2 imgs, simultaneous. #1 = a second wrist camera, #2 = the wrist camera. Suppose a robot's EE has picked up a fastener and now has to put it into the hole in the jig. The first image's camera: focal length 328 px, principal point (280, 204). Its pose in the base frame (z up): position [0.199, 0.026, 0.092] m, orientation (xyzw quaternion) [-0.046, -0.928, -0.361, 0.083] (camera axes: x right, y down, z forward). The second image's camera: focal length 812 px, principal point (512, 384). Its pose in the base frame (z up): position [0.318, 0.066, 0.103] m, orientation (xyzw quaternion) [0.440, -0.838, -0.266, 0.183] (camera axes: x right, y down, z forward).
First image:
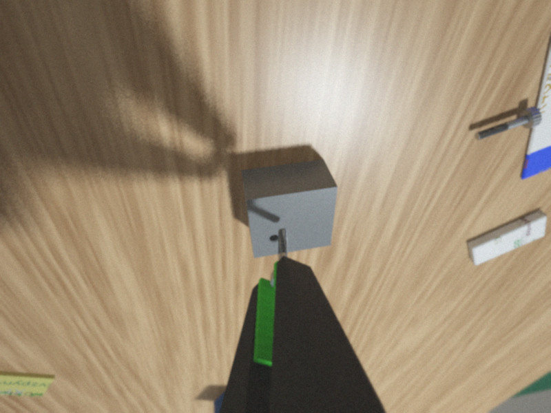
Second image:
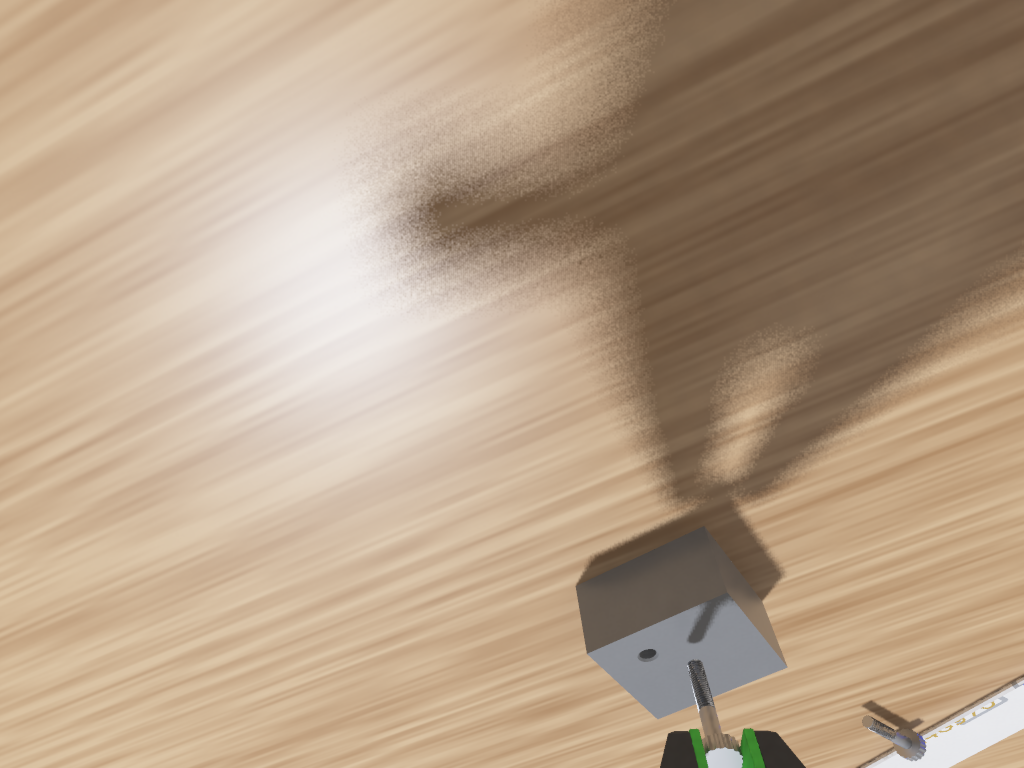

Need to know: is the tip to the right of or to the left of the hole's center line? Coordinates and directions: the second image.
Right
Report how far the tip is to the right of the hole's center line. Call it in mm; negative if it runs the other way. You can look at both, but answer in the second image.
8
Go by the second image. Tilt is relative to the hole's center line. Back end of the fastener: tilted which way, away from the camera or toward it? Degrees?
Toward the camera, 11°
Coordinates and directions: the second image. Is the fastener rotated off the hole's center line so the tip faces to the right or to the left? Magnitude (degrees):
Right, 1°
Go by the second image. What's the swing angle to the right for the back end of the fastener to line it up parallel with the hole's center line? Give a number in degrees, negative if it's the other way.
1
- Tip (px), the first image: (282, 231)
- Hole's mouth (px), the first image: (274, 238)
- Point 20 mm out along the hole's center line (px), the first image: (285, 286)
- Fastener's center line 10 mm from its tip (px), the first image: (282, 254)
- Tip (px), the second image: (694, 664)
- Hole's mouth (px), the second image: (648, 655)
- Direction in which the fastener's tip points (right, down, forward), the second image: [0.00, -0.46, 0.89]
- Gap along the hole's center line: 4 mm
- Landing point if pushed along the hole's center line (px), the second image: (689, 646)
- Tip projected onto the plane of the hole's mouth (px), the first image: (280, 222)
